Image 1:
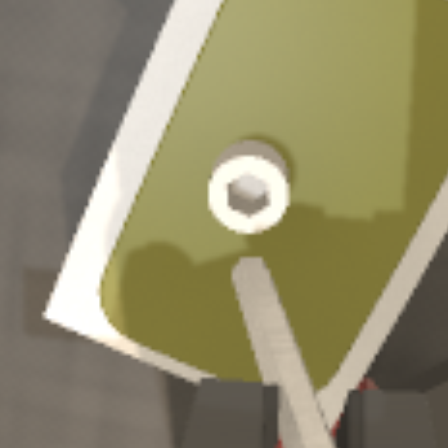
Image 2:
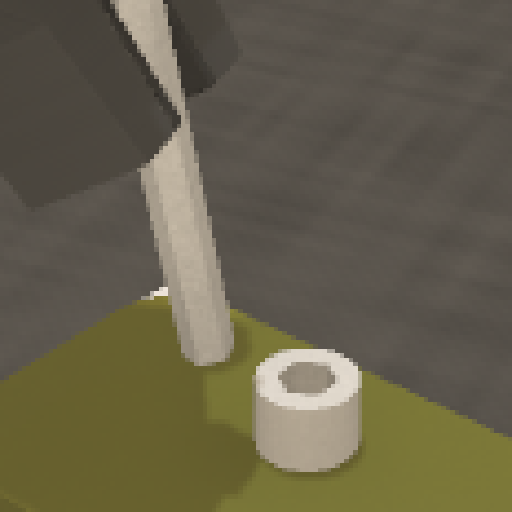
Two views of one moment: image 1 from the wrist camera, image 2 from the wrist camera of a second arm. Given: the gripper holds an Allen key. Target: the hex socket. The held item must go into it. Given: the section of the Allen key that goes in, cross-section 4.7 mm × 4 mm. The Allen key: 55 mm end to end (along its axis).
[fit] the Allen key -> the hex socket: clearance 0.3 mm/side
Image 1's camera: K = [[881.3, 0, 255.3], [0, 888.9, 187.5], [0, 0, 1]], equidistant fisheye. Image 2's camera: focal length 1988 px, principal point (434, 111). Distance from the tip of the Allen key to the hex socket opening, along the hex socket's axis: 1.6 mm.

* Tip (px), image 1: (249, 271)
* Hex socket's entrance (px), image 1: (248, 195)
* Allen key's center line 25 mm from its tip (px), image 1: (294, 401)
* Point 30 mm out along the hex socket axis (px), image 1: (235, 313)
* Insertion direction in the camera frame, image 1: [0.03, -0.32, 0.95]
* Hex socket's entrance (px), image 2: (307, 378)
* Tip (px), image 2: (209, 350)
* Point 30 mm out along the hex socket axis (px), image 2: (311, 71)
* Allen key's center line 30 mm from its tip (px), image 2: (149, 78)
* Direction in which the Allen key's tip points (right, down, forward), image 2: [0.09, 0.78, 0.61]
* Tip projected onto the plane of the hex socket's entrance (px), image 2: (209, 365)
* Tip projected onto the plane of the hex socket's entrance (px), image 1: (250, 266)
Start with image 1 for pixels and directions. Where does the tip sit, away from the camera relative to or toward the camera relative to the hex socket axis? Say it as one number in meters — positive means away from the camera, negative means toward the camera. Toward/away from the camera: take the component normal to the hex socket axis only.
0.0088
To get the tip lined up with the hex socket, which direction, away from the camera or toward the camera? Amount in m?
Toward, 0.0088 m
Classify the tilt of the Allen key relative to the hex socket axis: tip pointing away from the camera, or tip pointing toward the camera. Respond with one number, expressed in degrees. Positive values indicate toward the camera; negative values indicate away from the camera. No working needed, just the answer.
4.1
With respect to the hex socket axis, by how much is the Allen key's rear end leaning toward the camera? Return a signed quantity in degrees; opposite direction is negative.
-4.1
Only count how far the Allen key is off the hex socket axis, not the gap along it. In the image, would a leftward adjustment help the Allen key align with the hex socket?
Yes
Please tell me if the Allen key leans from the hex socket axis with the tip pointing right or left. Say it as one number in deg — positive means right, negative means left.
-11.8
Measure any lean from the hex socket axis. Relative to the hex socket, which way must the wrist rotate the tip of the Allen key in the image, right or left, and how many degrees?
Right, 11.8 degrees
